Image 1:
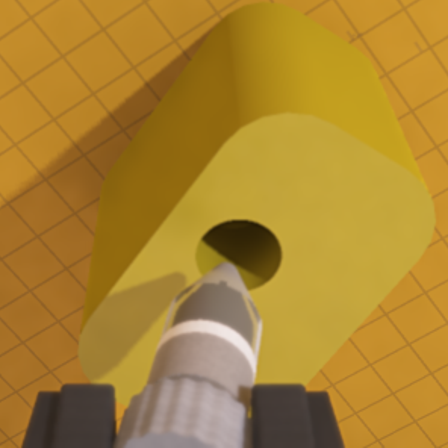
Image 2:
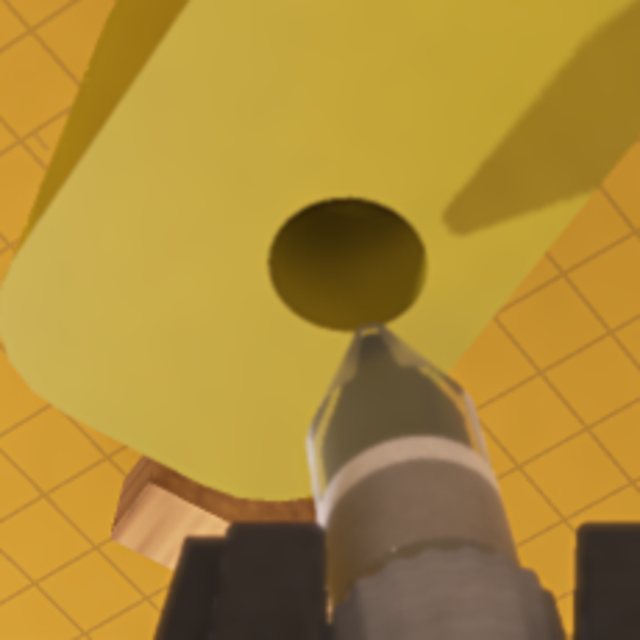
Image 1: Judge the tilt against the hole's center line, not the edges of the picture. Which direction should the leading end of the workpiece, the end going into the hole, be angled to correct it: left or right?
left
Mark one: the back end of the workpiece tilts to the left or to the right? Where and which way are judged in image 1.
left
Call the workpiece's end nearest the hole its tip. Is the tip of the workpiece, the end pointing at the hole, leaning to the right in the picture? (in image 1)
Yes
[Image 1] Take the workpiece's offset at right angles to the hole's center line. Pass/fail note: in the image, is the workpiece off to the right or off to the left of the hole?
Off to the left
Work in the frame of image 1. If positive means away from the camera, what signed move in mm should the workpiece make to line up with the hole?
+2.4 mm
